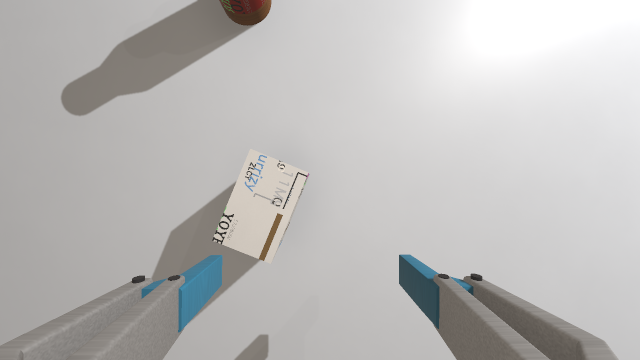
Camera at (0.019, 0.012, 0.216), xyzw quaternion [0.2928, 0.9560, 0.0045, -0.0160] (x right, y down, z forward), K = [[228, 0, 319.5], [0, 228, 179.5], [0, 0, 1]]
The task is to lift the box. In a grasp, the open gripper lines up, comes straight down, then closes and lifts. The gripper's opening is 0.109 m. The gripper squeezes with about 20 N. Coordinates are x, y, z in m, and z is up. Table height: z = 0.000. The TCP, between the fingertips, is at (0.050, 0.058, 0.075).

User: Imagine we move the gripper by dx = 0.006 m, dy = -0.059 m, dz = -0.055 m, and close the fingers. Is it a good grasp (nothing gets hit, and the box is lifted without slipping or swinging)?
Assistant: Yes

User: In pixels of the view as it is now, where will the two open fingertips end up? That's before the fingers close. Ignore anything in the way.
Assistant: (202, 190) and (330, 191)

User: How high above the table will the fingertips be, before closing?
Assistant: 0.020 m

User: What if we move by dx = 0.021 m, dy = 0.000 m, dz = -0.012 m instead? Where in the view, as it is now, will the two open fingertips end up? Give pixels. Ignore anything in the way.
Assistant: (203, 280) and (367, 279)

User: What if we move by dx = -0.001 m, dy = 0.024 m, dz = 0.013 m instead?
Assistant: (238, 314) and (431, 312)

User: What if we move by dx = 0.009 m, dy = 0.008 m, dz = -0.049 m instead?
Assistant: (241, 261) and (372, 260)

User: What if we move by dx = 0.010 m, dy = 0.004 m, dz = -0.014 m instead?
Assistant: (220, 274) and (381, 274)

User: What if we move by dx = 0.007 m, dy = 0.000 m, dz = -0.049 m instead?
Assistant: (238, 251) and (369, 251)

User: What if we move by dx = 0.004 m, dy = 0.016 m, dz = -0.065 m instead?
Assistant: (257, 258) and (378, 258)

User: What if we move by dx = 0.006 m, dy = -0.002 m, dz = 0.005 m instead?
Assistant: (209, 276) and (392, 275)
